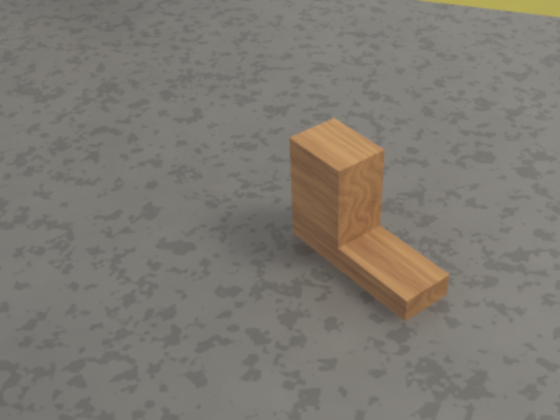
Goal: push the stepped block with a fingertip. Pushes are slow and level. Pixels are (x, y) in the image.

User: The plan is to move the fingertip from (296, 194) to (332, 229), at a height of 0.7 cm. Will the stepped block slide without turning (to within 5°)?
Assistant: Yes.
